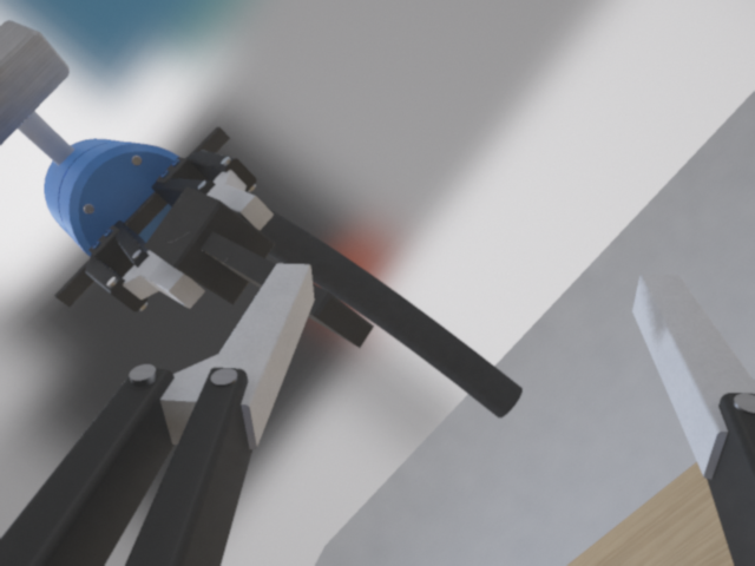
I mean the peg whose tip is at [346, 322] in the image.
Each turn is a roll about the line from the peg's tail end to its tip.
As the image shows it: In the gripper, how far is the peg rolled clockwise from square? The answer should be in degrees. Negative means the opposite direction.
-8
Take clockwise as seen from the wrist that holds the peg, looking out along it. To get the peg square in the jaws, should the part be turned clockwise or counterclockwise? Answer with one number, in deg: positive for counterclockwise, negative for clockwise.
8
